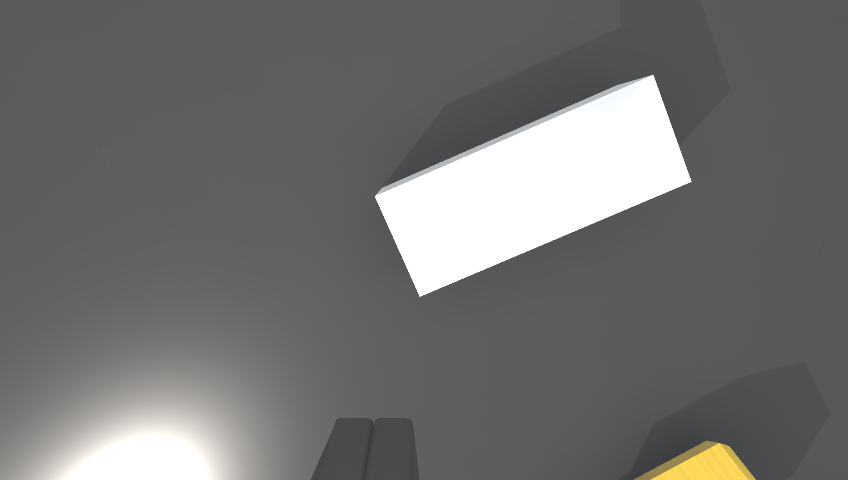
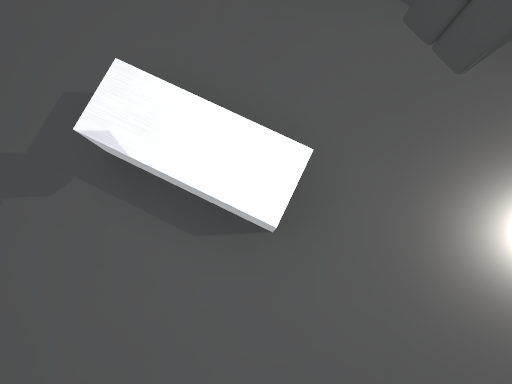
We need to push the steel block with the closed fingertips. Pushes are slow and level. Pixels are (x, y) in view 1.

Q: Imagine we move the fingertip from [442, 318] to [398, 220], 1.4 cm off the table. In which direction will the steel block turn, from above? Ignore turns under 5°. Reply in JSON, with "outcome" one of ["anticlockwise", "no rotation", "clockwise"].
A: {"outcome": "clockwise"}
